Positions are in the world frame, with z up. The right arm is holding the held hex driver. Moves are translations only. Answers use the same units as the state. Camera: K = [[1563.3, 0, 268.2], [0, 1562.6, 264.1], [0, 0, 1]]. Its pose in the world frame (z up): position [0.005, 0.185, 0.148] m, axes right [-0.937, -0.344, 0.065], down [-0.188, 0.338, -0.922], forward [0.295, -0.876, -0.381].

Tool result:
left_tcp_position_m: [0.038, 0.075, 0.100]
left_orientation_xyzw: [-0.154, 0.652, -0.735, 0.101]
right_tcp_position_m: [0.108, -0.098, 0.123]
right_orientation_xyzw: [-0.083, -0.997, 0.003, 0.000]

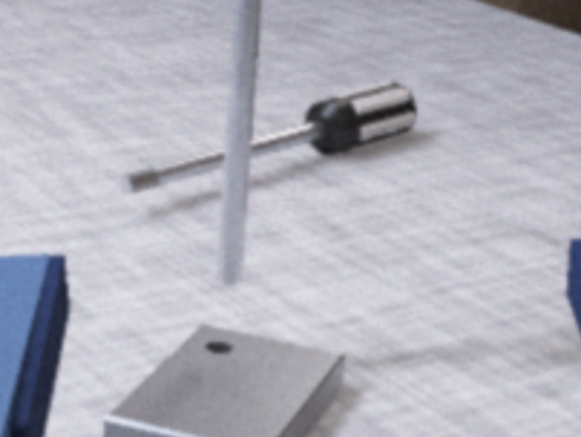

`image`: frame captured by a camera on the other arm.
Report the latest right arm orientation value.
[-0.083, -0.997, 0.003, 0.000]
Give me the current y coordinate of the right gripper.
-0.098 m
